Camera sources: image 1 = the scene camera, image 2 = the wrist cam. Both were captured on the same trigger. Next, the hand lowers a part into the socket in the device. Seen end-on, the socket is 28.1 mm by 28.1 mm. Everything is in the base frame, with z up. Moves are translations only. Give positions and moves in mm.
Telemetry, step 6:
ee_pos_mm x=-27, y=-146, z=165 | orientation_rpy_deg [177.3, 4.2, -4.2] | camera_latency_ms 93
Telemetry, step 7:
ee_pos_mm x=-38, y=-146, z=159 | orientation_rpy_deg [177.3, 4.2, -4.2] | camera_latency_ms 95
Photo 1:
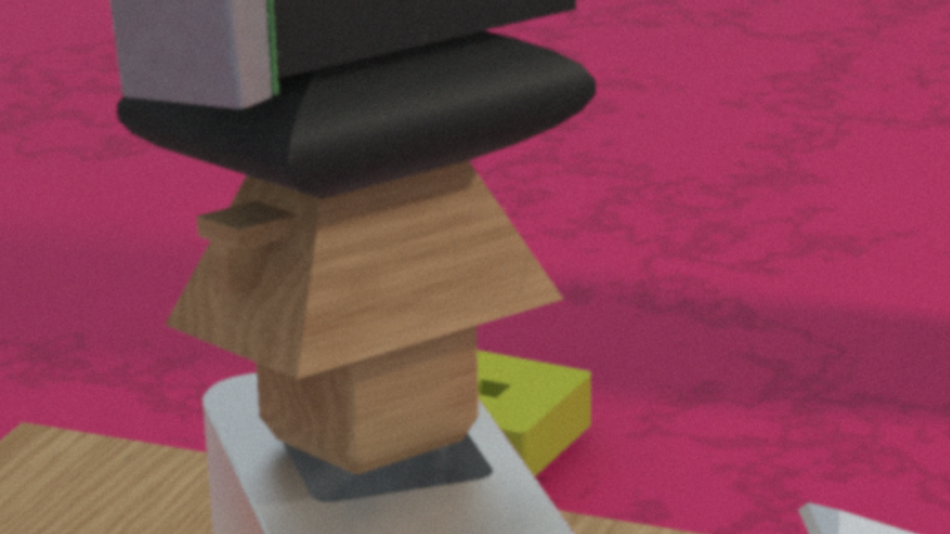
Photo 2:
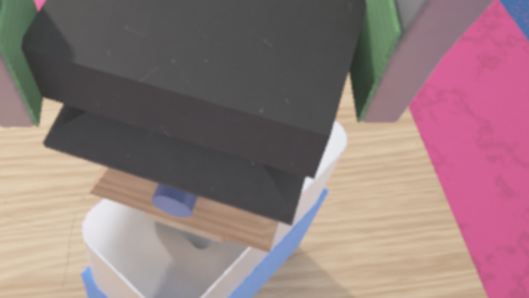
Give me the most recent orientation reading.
[177.3, 4.2, -4.2]
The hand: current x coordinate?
-38
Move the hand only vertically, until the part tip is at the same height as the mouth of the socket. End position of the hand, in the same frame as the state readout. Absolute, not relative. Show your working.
Now at x=-38, y=-146, z=159
Move by x=0, y=0, z=-1
x: -38 + 0 = -38
y: -146 + 0 = -146
z: 159 - 1 = 158
Final answer: x=-38, y=-146, z=158
